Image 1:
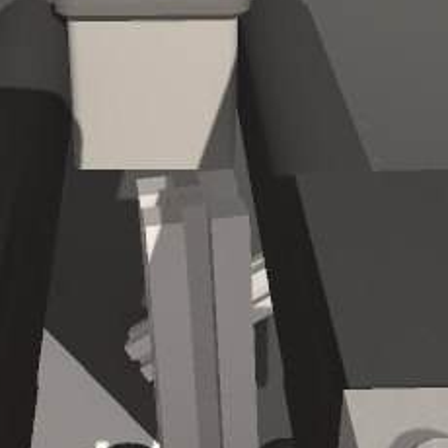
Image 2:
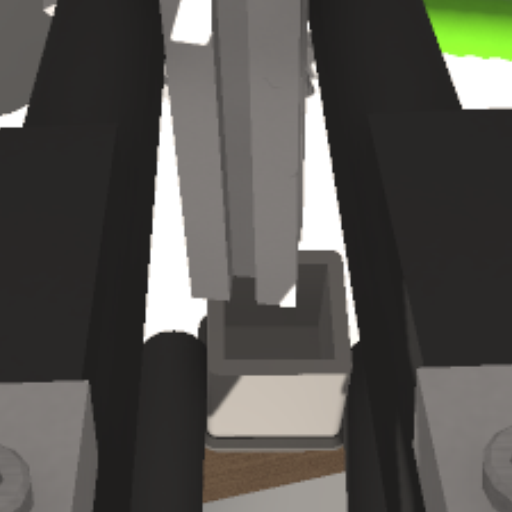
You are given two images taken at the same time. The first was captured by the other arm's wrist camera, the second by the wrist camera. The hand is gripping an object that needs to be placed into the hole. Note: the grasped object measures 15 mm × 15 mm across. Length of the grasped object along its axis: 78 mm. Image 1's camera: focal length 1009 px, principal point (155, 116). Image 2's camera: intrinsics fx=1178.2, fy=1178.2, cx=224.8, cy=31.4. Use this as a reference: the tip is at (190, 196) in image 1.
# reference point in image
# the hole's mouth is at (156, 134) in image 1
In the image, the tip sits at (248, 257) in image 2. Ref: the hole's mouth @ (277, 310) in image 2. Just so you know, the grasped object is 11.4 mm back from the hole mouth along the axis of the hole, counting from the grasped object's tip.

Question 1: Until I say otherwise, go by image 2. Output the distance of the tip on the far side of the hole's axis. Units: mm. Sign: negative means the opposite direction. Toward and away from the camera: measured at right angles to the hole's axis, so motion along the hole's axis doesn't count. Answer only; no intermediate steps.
2
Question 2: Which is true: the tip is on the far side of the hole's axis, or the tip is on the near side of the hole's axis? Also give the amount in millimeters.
far side, 2 mm
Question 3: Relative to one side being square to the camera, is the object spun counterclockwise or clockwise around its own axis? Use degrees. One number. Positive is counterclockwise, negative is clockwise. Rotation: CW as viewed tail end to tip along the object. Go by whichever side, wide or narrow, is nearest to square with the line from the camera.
-8.0
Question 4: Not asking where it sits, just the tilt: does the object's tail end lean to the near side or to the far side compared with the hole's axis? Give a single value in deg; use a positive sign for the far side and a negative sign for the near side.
-1.3
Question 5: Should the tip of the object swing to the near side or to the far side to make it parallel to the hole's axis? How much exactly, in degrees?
near side, 1.3°
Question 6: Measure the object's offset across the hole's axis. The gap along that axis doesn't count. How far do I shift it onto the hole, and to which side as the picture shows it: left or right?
5 mm to the right
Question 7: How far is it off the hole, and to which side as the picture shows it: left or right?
5 mm to the left
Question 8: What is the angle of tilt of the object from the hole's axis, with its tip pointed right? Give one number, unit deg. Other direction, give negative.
2.9
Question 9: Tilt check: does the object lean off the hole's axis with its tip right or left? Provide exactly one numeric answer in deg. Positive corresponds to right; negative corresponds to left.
2.9
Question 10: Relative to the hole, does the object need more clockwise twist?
No.
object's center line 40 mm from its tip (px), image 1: (203, 410)
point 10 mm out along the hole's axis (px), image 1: (157, 195)
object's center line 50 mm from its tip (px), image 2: (239, 31)
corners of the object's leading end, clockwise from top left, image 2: (205, 210), (302, 218), (295, 306), (191, 297)
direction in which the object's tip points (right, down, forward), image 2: [0.04, 0.67, 0.74]
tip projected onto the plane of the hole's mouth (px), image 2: (246, 297)
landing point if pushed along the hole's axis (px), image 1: (190, 127)
